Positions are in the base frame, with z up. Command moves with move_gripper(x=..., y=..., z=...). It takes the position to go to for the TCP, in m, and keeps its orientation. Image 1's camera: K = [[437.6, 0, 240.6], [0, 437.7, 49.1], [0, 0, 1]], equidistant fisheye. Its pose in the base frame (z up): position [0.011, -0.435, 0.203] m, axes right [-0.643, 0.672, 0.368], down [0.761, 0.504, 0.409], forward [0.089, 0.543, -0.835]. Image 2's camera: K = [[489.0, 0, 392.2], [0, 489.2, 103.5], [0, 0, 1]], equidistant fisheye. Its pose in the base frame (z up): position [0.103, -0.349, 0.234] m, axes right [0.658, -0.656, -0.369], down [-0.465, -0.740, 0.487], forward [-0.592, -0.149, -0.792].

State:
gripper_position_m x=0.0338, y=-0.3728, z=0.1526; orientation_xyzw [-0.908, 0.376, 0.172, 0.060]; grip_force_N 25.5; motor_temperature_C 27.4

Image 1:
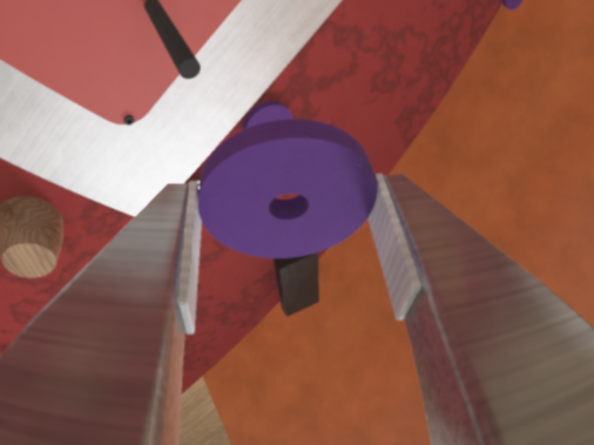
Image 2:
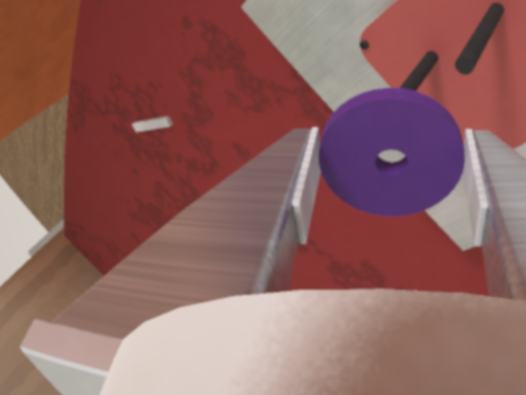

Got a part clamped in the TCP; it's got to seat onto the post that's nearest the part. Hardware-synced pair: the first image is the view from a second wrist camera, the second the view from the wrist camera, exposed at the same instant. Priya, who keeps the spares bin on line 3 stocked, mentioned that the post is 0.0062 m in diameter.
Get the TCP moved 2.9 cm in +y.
move_gripper(x=0.0338, y=-0.3438, z=0.1526)
